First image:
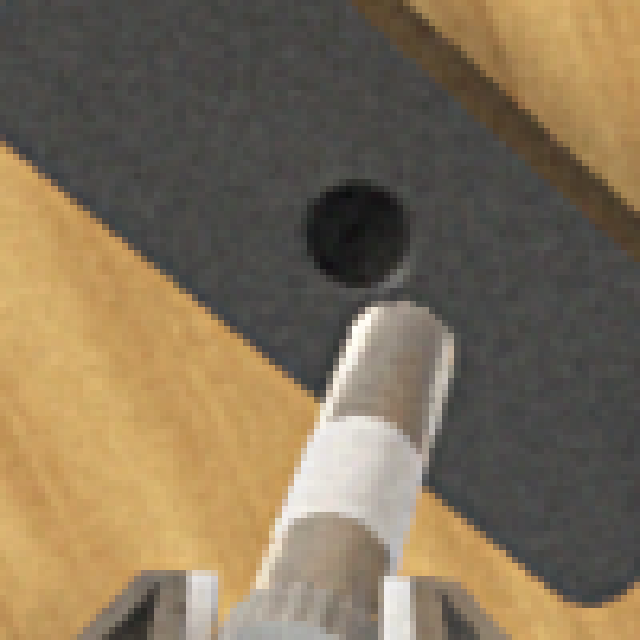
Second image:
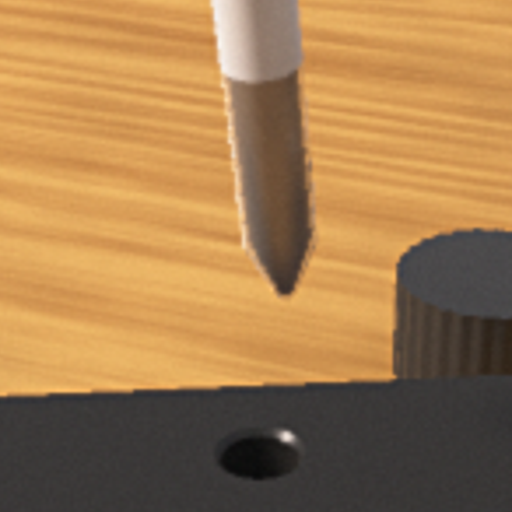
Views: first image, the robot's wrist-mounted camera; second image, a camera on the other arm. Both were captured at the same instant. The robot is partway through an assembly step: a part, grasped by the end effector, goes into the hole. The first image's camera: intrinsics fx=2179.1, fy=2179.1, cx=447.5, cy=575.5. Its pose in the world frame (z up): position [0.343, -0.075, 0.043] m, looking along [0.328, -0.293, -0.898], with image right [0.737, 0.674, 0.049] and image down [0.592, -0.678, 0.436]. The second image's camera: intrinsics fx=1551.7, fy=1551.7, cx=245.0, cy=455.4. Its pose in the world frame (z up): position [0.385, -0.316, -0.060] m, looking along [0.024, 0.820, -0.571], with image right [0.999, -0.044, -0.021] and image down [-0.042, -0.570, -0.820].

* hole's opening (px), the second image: (259, 452)
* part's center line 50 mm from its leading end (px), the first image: (338, 543)
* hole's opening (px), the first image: (358, 239)
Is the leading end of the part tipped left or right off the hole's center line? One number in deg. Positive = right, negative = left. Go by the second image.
5
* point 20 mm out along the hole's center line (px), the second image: (257, 335)
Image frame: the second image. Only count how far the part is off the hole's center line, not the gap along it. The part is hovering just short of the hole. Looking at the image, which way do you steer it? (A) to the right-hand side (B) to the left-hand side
B
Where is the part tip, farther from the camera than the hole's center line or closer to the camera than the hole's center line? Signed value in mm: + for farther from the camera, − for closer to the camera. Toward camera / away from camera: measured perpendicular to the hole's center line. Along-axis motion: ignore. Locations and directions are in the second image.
3.4
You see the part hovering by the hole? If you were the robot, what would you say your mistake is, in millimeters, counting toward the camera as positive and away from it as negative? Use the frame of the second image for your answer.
-3.4 mm
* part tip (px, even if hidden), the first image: (413, 316)
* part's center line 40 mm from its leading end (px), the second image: (258, 34)
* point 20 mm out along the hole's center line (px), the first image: (360, 297)
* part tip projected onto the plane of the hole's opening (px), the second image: (286, 439)
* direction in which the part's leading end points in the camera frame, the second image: [0.10, 0.73, 0.68]
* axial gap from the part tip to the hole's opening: 24.6 mm
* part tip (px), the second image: (285, 294)
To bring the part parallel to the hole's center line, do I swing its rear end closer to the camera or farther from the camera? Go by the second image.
farther
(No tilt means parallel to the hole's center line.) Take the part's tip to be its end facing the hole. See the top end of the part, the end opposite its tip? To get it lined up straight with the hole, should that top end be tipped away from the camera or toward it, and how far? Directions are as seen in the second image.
Away from the camera, 8 degrees.
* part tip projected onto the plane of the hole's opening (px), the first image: (405, 243)
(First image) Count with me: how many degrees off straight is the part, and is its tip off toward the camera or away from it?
2 degrees, toward the camera.
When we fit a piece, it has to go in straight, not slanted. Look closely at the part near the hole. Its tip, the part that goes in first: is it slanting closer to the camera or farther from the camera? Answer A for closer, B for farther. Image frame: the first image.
A
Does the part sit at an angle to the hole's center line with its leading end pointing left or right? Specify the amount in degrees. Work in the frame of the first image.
right, 9 deg
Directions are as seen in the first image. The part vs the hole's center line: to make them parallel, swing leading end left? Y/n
yes
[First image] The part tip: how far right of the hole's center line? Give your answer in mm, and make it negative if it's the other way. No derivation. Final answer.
5.2
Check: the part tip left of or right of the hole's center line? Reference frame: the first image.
right
